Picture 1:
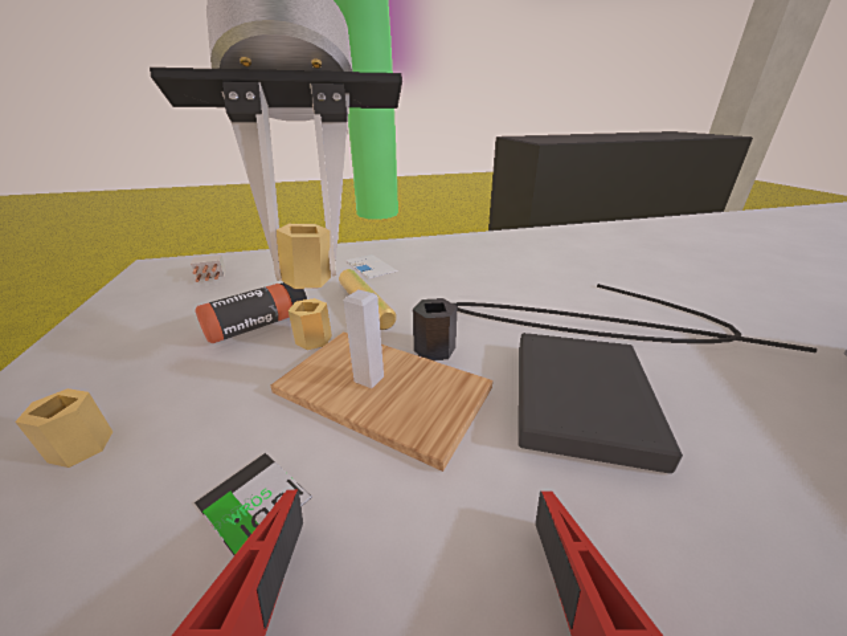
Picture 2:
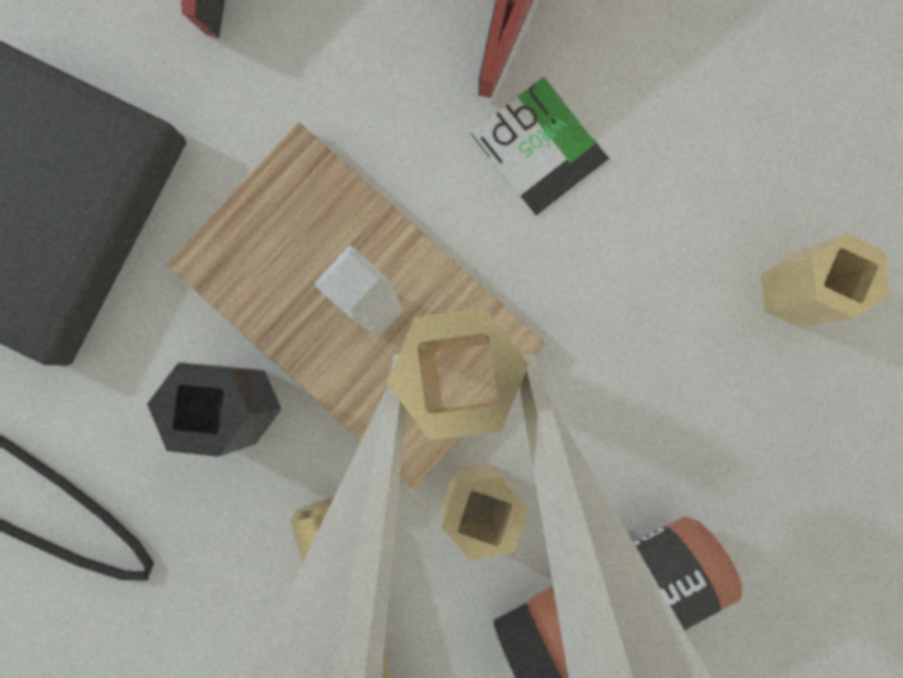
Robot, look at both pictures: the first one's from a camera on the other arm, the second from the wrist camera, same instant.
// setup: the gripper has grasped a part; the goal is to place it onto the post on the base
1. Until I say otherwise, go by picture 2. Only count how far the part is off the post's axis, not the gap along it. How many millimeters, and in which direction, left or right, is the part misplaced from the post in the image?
26.9 mm, right
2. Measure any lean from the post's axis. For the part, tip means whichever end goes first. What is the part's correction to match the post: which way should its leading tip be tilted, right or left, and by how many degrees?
Left, 7 degrees
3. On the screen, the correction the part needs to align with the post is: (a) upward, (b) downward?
(a) upward
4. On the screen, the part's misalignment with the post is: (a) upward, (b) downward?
(b) downward
